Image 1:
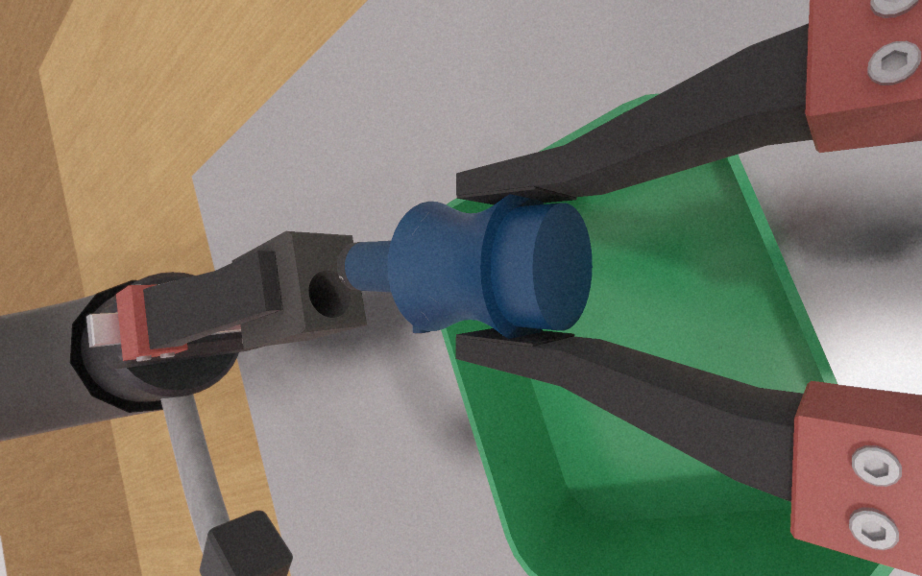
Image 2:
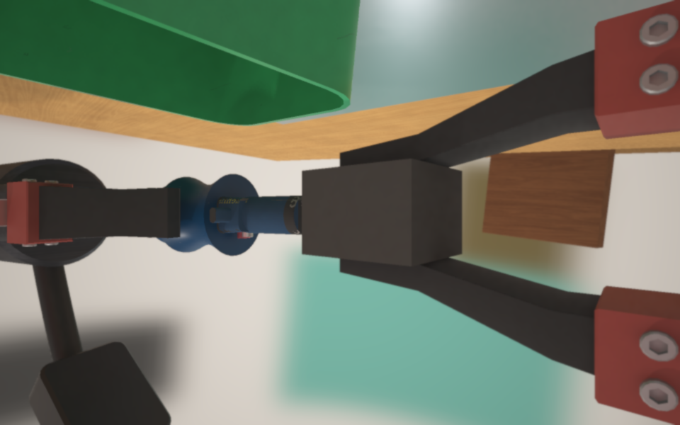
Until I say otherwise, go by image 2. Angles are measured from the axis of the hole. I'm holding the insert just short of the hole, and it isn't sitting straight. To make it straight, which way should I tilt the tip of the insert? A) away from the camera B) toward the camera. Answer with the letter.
B

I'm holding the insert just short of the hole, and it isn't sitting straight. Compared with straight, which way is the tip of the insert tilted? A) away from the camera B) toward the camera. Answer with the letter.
A

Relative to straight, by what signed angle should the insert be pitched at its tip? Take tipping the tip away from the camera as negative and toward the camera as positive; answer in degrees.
+14°

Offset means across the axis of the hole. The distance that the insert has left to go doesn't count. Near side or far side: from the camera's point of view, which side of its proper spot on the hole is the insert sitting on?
Far side
